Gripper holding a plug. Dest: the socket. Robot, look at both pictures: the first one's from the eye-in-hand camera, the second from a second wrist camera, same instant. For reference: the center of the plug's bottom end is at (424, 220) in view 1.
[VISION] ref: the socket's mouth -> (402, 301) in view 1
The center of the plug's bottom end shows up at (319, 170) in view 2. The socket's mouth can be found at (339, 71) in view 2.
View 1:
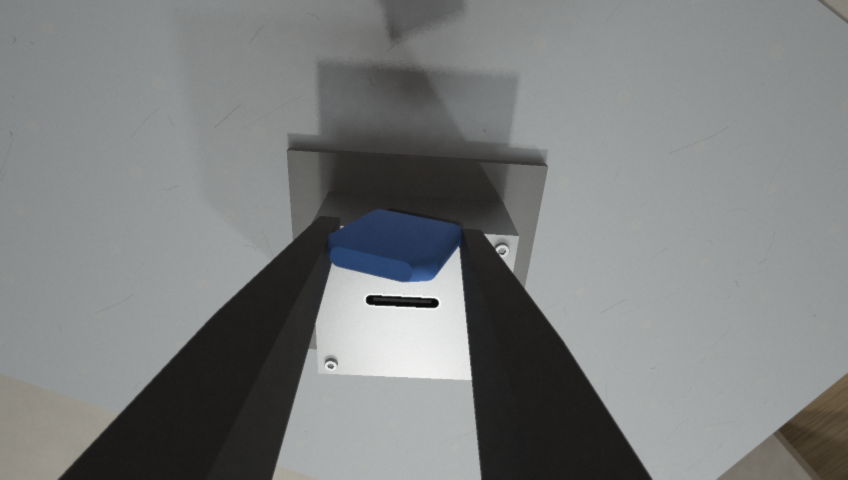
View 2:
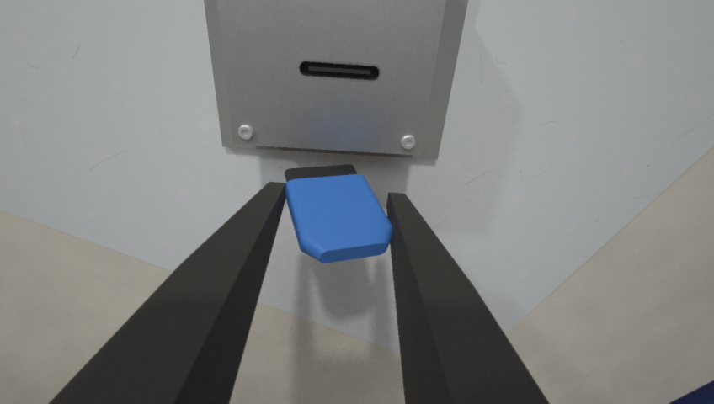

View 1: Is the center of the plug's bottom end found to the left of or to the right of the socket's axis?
right

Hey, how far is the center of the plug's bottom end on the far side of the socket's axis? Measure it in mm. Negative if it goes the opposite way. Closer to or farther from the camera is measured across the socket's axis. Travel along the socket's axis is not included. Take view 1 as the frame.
-35.5

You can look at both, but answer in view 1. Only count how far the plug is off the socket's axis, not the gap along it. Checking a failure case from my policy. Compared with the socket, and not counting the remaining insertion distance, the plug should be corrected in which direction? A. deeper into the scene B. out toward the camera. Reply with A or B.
A

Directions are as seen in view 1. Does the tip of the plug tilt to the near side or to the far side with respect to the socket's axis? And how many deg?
far side, 9 deg

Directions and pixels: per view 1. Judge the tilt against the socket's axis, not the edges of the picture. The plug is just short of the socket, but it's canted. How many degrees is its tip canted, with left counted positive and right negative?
-18°
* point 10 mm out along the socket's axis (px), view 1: (401, 317)
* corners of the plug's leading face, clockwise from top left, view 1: (387, 207), (464, 222), (462, 234), (386, 219)
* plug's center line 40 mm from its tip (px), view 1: (376, 259)
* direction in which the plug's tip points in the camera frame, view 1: [0.29, -0.28, 0.92]
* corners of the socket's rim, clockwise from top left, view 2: (299, 60), (379, 66), (378, 80), (300, 75)
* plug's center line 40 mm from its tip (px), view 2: (350, 244)
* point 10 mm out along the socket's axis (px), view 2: (338, 77)
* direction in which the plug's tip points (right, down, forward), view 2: [-0.30, -0.61, 0.73]
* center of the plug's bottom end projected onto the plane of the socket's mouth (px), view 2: (321, 164)
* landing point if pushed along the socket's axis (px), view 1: (424, 213)

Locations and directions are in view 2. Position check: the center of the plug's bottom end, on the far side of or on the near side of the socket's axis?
far side

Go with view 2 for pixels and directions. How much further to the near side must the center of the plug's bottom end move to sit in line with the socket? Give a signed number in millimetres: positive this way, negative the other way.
36.1
